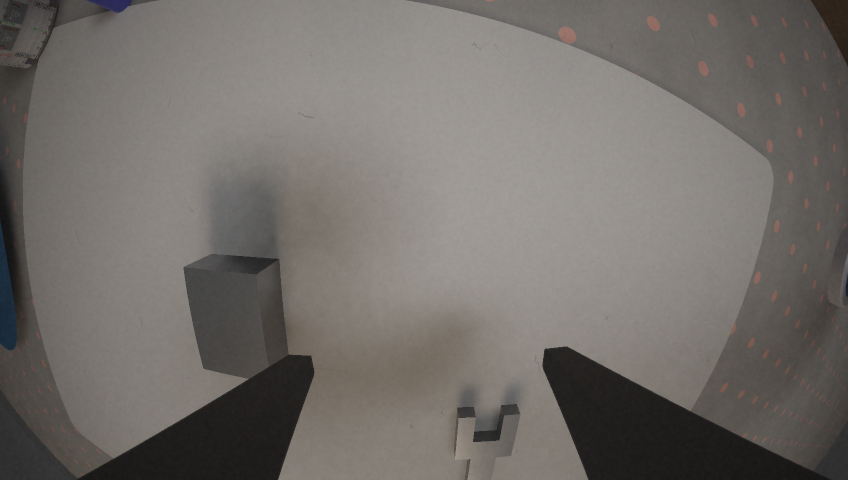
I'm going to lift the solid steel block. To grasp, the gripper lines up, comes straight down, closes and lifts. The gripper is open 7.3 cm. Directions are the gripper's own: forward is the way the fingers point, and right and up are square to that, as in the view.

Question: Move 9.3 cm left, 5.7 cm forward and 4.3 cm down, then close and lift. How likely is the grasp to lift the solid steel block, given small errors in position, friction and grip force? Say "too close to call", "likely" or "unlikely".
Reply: unlikely
